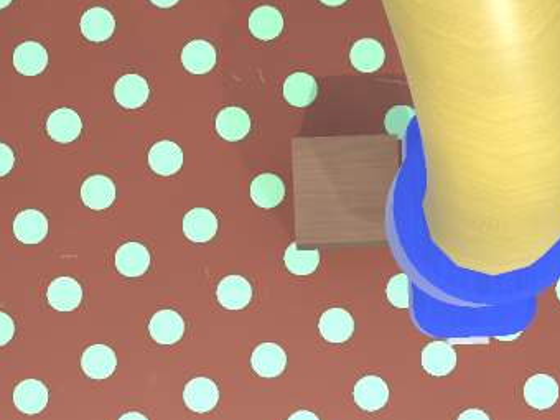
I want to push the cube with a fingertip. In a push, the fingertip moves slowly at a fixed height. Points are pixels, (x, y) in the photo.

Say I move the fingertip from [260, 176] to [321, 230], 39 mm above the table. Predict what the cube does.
It slides, and turns counterclockwise by about 25° (seen from above).
